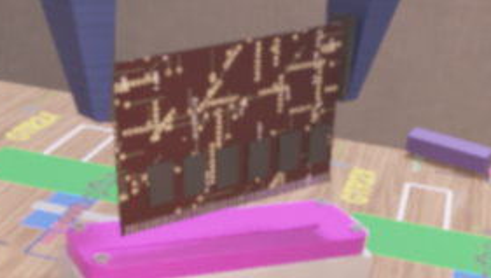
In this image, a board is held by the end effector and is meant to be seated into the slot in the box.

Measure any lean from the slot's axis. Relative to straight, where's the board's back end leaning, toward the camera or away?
It's leaning toward the camera.
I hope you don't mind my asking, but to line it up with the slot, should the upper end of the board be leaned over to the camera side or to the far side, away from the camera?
Far side
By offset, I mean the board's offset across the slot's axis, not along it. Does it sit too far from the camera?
Yes.
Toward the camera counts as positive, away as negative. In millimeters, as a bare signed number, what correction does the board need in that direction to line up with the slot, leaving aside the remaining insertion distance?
4.8
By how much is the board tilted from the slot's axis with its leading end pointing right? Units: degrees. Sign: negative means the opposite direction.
5
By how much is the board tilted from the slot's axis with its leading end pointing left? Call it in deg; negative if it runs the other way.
-5
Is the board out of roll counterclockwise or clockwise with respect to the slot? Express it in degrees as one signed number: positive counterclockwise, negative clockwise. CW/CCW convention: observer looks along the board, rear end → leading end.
7
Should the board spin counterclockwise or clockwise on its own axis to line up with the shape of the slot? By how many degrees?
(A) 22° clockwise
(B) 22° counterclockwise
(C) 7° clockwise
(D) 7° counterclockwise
C
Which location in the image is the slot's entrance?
[211, 238]
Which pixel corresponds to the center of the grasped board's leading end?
[230, 207]
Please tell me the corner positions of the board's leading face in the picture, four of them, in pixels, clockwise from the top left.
[125, 234], [322, 181], [325, 182], [127, 236]
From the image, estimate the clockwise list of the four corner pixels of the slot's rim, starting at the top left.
[98, 249], [311, 225], [313, 227], [99, 251]
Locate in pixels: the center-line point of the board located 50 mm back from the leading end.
[232, 75]
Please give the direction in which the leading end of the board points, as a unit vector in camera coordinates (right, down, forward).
[0.02, 0.83, 0.55]
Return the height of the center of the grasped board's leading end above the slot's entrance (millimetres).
11.3 mm
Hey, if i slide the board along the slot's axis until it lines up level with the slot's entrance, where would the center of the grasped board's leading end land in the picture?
[227, 234]
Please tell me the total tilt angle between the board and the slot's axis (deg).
6°
